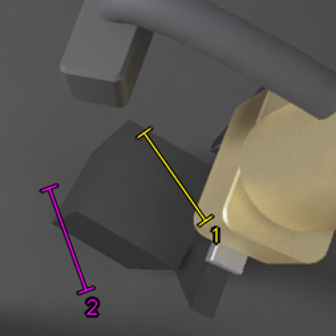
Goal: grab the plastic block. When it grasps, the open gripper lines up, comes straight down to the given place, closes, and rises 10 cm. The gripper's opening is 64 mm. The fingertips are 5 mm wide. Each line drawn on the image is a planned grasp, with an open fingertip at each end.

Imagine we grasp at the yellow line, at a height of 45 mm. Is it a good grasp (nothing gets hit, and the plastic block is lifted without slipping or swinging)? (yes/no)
no
